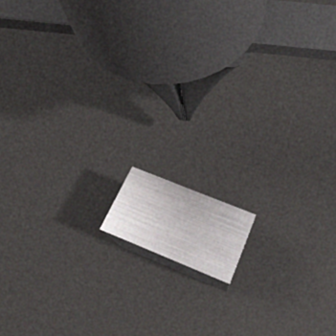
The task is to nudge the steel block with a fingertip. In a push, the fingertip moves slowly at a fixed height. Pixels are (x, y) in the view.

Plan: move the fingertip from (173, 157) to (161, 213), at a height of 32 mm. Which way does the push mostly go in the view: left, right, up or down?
down

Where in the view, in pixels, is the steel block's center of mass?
(182, 232)

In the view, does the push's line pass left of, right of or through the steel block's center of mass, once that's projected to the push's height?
Left of it

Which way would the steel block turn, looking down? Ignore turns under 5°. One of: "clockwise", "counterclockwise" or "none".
counterclockwise
